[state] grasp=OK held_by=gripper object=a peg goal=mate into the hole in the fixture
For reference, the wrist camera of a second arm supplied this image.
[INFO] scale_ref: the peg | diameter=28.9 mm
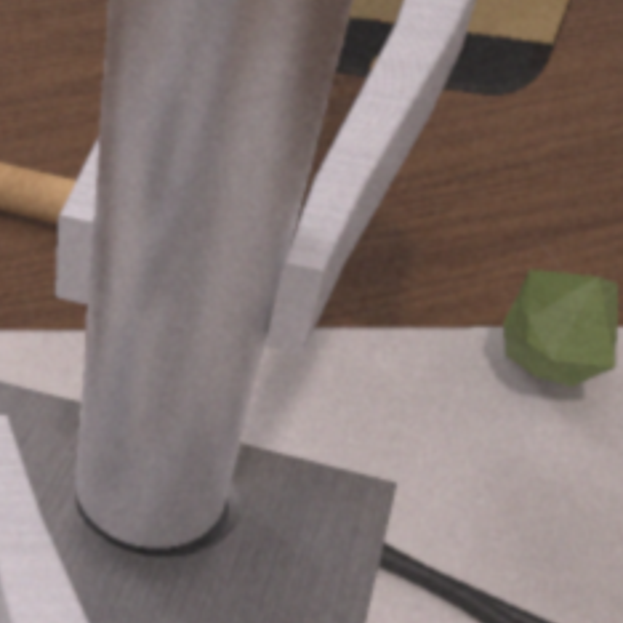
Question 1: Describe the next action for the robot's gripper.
Tilt the peg's rear end 10° to the far side, pivoting on its bottom. Shift the peg 1 mm right and 4 mm to the far side. Then push it straight in.
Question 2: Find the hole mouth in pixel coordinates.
(156, 496)
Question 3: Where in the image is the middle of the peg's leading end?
(150, 484)
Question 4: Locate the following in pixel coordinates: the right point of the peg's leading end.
(225, 495)
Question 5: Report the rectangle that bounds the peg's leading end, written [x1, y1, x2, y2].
[75, 427, 225, 547]
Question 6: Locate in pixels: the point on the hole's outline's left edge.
(84, 488)
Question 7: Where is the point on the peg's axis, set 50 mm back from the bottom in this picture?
(179, 298)
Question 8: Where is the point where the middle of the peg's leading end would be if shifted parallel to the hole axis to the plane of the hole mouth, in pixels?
(147, 509)
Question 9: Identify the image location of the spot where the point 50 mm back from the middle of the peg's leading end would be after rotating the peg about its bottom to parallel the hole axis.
(172, 265)
